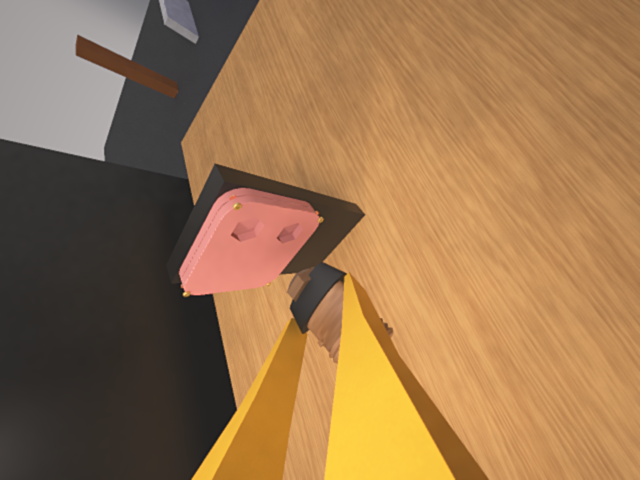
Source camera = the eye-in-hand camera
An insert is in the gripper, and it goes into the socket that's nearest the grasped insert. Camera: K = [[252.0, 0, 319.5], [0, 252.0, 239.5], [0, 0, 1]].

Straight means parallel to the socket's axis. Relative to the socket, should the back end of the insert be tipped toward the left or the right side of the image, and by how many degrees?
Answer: Toward the left side, 12 degrees
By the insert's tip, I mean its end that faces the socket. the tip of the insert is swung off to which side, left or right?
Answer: left
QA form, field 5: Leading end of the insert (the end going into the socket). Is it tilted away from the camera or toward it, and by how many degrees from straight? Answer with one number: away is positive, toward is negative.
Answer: 6°
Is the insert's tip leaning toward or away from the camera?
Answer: It's leaning away from the camera.
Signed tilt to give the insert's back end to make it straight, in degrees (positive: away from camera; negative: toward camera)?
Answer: +6°
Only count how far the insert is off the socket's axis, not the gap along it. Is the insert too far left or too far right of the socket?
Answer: right
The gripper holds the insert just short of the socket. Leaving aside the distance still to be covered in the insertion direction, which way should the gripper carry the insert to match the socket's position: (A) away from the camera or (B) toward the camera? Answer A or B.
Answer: A
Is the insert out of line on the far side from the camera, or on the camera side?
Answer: On the camera side, 4.0 mm.
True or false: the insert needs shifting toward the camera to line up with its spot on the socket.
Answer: False
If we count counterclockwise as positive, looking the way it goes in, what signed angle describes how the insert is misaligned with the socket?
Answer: -7°
